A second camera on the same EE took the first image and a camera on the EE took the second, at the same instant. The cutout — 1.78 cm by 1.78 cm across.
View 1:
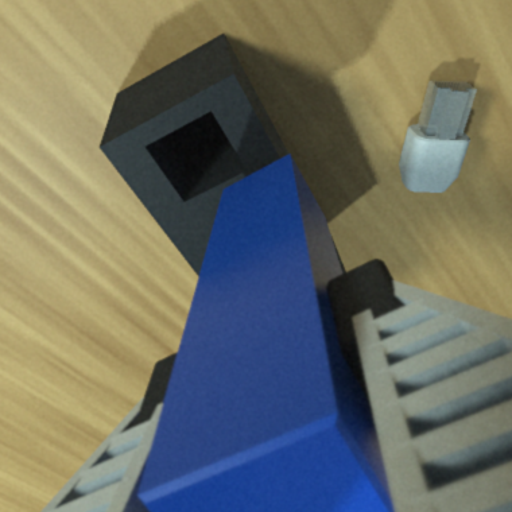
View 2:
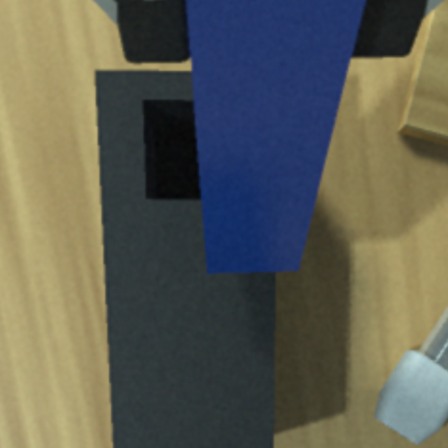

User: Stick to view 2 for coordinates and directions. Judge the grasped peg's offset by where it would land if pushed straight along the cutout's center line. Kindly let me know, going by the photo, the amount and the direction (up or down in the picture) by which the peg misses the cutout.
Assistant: Down, 15.3 mm

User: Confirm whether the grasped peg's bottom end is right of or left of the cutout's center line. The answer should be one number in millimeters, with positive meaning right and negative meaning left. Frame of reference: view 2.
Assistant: 11.9

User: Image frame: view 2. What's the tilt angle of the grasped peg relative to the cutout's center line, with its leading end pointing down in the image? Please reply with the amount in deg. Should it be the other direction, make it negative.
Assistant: 15.8

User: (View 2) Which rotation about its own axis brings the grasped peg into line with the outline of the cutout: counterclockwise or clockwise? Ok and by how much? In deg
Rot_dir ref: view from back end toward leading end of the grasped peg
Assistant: clockwise, 1.6°

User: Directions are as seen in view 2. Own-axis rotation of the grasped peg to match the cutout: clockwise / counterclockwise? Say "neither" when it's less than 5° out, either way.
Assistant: neither

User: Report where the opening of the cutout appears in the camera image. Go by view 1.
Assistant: [197, 158]

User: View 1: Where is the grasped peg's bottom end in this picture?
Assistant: [274, 202]

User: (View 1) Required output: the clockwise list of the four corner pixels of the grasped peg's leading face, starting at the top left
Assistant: [226, 189], [289, 156], [322, 216], [260, 246]

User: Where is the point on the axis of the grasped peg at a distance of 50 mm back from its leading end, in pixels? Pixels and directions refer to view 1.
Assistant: [278, 313]

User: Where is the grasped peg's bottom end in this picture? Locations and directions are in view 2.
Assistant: [250, 227]

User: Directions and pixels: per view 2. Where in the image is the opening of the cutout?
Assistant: [189, 150]

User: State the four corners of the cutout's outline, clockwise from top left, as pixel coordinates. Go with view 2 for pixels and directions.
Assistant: [142, 99], [234, 100], [234, 199], [145, 199]

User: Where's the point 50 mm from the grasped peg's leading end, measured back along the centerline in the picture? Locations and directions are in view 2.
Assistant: [263, 50]

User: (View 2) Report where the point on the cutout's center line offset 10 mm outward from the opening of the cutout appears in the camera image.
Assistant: [187, 136]

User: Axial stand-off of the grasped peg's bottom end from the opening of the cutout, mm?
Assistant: 8.4 mm

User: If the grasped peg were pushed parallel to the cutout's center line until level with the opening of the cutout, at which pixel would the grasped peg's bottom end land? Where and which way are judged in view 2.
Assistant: [249, 234]

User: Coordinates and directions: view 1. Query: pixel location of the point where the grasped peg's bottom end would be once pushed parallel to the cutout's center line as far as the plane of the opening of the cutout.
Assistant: [269, 184]
